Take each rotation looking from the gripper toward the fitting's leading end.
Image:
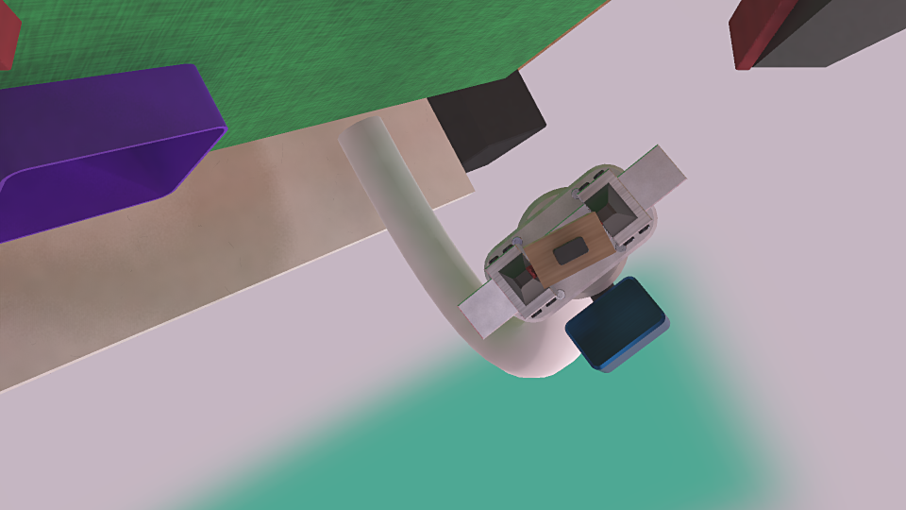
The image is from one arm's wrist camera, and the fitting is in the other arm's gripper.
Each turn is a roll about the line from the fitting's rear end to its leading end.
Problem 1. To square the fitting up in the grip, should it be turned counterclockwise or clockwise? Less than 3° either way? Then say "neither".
Clockwise

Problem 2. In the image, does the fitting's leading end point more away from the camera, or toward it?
Toward
